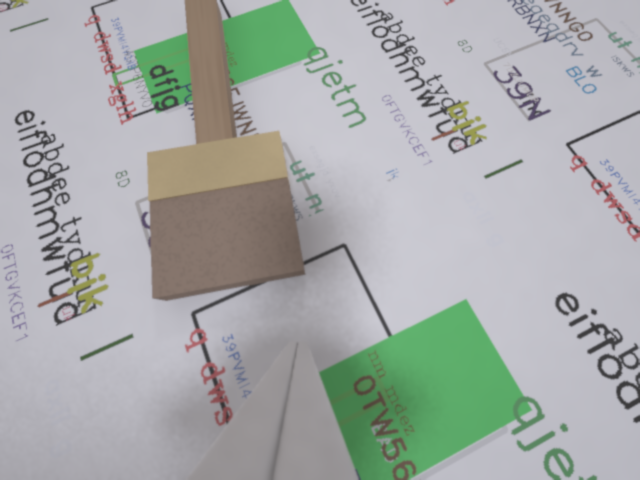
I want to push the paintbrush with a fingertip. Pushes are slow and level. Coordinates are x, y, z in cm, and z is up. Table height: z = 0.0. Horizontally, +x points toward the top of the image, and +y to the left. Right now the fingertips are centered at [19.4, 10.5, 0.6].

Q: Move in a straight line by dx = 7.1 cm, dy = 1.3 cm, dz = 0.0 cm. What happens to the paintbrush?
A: It slides, and turns counterclockwise by about 10° (seen from above).

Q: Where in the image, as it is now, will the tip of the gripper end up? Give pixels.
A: [275, 202]

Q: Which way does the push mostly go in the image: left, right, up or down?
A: up

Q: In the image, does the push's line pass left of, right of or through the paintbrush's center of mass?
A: Right of it
